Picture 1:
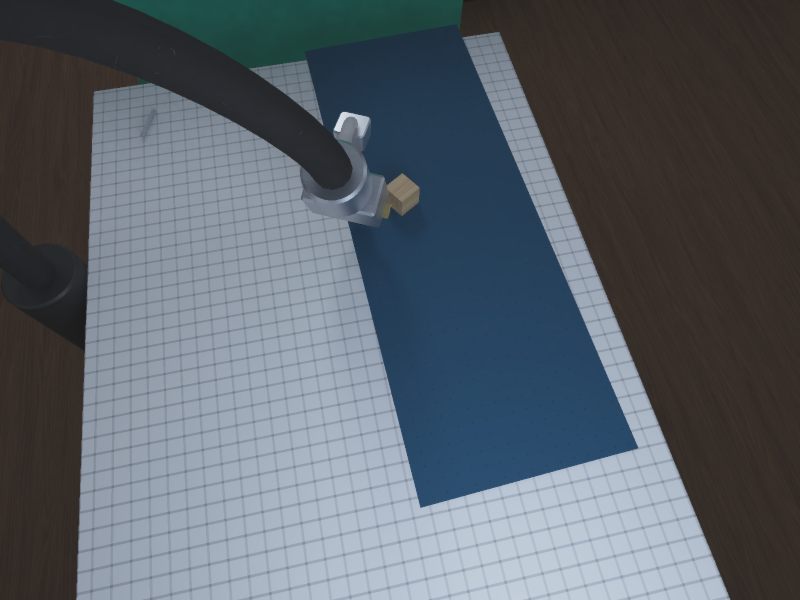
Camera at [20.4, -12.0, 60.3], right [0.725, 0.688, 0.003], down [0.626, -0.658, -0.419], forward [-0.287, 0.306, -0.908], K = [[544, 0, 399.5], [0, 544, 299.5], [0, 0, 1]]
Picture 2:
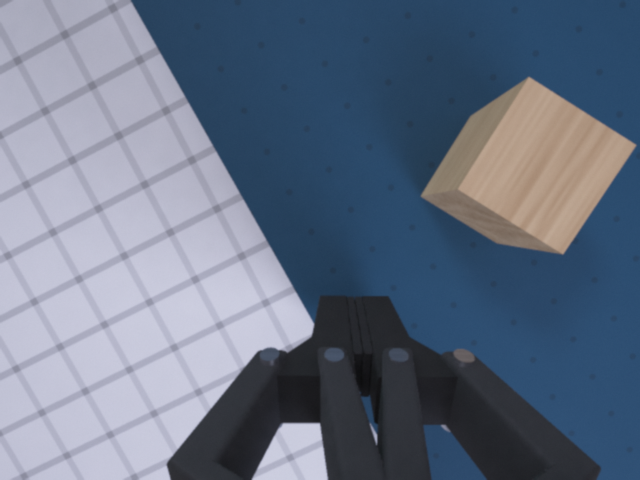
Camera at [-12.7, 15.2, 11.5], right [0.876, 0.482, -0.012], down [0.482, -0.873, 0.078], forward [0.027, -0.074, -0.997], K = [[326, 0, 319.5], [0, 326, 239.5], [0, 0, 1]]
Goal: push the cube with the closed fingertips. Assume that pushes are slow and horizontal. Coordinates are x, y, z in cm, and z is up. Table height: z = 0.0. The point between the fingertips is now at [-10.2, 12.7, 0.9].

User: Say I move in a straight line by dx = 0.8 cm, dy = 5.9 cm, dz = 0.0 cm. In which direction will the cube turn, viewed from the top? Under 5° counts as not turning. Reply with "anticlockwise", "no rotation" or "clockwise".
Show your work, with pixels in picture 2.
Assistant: The push goes from [353, 315] to [466, 169].
In picture 2, it goes mostly up.
The center of mass is at [510, 175]. Projected to the push's height, it's at [497, 177].
The push's line passes left of the center of mass.
Pushing up, left of the center of mass, turns it clockwise.
Answer: clockwise
